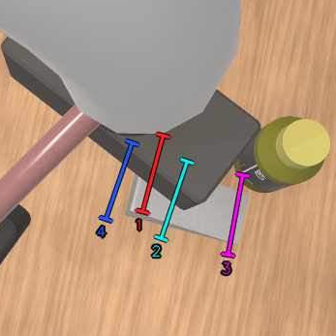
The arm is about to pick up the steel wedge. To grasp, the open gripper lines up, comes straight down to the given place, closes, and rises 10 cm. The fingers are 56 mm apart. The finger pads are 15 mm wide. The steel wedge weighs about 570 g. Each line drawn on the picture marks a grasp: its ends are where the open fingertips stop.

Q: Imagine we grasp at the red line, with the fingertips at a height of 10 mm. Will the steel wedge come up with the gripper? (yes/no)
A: no
